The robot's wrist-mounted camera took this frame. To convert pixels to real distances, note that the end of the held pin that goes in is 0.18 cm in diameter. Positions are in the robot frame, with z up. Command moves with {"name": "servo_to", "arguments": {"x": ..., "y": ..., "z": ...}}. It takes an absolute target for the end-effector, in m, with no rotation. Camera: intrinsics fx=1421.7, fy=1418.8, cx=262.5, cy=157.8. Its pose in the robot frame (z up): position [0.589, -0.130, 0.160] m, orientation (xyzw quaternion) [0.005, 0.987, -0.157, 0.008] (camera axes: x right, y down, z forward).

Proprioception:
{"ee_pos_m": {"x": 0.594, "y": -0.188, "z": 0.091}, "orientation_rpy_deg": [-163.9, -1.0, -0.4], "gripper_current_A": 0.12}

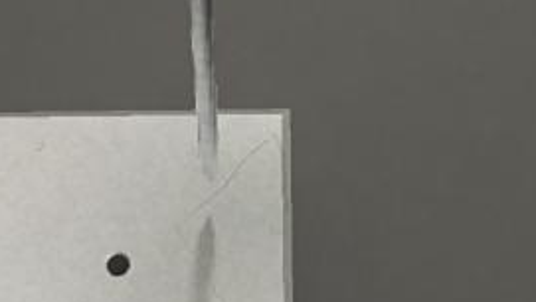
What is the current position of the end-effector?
{"x": 0.594, "y": -0.188, "z": 0.091}
